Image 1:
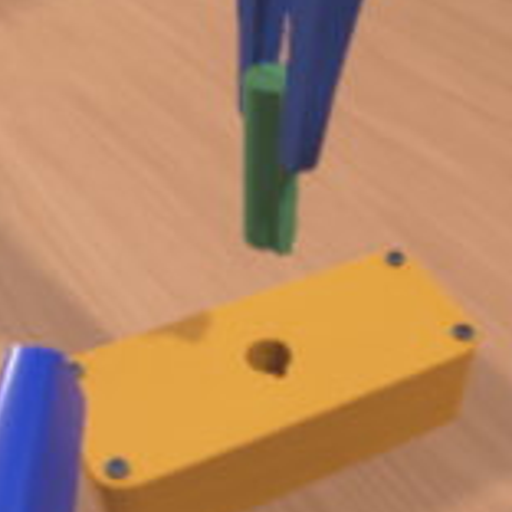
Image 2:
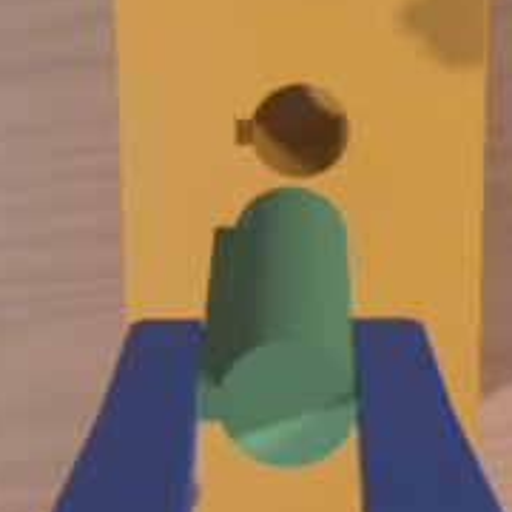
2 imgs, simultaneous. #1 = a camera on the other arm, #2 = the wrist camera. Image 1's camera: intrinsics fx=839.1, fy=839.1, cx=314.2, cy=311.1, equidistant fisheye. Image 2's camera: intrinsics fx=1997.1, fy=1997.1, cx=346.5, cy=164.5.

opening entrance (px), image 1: (269, 355)
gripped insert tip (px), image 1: (269, 234)
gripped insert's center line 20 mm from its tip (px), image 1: (271, 153)
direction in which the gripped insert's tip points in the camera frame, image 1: [-0.06, 0.72, 0.69]
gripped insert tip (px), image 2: (290, 239)
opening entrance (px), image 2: (299, 132)
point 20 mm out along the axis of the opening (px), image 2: (301, 186)
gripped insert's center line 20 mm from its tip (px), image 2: (288, 321)
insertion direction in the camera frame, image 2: [-0.03, -0.30, 0.95]
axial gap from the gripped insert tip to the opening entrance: 37.7 mm
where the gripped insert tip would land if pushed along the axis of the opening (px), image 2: (288, 129)
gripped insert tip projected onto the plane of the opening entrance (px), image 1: (270, 359)
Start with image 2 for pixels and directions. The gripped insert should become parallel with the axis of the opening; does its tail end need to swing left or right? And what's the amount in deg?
1 degree right
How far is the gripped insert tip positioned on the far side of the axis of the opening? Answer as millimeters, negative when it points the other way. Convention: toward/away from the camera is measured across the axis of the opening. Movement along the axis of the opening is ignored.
-0.4
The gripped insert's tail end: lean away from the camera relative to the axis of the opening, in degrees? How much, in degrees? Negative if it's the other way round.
1
